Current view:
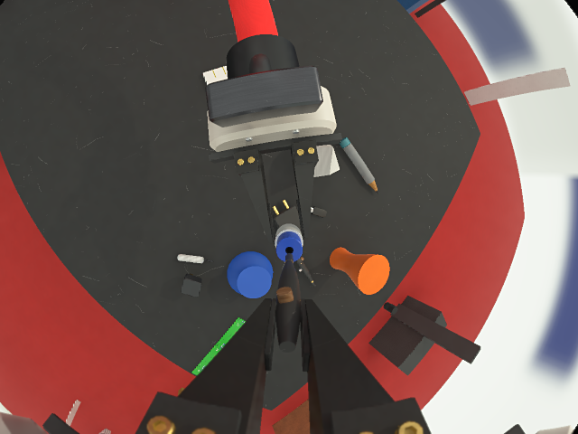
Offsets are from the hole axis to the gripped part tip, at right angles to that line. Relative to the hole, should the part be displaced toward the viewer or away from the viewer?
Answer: Toward the viewer

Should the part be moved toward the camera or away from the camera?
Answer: toward the camera

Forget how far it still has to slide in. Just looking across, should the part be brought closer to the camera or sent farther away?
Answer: closer
